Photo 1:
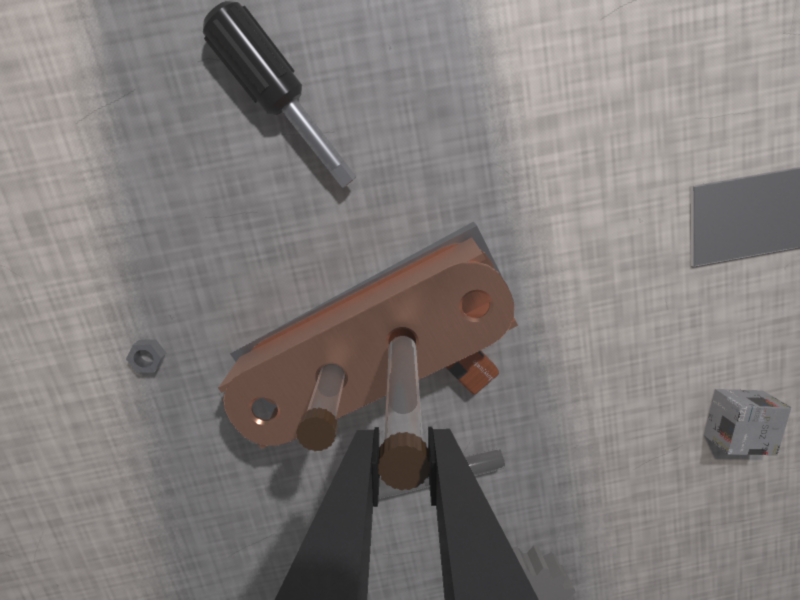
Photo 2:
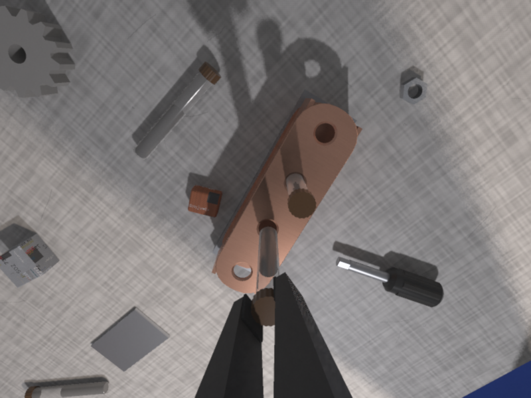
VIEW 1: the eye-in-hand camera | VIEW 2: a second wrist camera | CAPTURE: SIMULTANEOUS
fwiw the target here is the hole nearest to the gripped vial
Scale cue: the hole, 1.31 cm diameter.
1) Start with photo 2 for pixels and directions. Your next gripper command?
Move the gripped vial 1 mm closer to the camera. Then guide it straight in.
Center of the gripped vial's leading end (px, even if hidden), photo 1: x=402, y=347
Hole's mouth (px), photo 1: x=402, y=342
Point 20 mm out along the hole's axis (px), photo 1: x=402, y=360
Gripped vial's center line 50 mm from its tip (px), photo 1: x=403, y=402
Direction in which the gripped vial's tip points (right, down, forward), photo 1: [0.00, -0.31, 0.95]
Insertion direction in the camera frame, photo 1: [0.00, -0.31, 0.95]
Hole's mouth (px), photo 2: x=267, y=229
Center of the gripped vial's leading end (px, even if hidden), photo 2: x=268, y=234
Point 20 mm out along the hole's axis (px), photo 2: x=267, y=240
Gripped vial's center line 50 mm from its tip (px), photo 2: x=268, y=269
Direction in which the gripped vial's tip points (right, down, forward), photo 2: [0.01, -0.29, 0.96]
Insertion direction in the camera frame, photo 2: [0.01, -0.29, 0.96]
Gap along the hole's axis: 8 mm
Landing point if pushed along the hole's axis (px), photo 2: x=268, y=230
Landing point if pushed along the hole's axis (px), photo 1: x=402, y=340
